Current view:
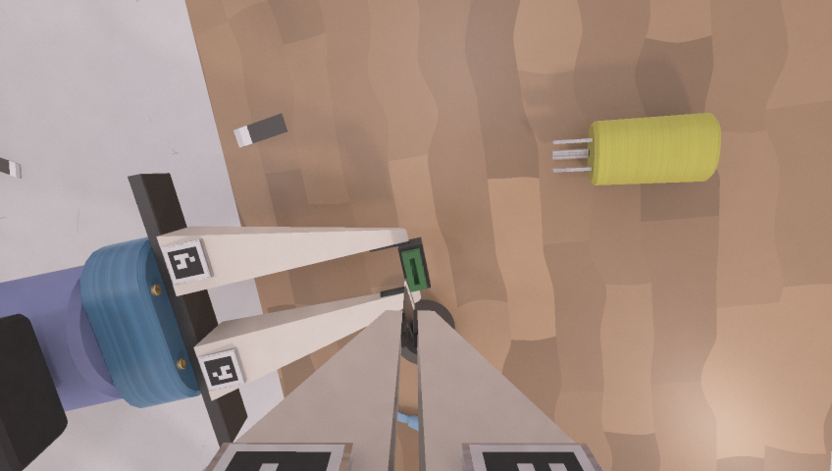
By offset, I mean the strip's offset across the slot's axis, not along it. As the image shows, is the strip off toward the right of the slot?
No
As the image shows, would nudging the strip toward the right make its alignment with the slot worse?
No
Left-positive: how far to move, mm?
-2.2 mm
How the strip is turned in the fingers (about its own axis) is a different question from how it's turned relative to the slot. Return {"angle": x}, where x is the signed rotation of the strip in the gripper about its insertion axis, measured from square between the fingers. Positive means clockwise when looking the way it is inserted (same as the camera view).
{"angle": -18}
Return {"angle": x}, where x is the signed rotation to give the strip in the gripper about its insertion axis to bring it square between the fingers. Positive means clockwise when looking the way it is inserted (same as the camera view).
{"angle": 18}
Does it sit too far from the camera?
Yes.
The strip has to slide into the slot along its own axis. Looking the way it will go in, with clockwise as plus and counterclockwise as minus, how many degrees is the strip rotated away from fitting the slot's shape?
-5°
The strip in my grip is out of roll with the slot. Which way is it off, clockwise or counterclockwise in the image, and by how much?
Counterclockwise, by 5°.
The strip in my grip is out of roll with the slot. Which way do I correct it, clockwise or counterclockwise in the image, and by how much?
Clockwise, by 5°.
